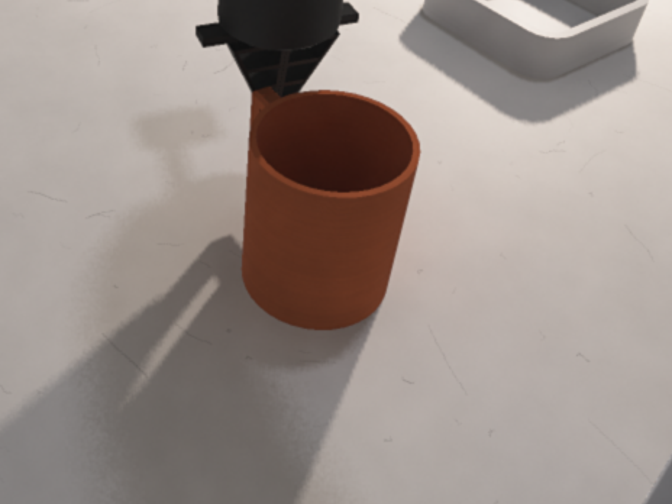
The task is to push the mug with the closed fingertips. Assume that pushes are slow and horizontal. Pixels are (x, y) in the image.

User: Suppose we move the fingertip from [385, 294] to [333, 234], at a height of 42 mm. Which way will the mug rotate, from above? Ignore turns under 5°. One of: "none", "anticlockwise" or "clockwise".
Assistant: none
